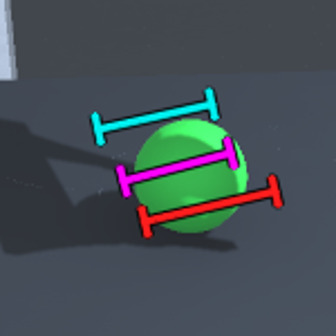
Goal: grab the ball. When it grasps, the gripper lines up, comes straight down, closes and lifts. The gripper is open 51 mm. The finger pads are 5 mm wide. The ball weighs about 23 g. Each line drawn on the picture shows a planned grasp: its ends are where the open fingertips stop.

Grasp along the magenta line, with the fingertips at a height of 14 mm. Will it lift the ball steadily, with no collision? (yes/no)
no
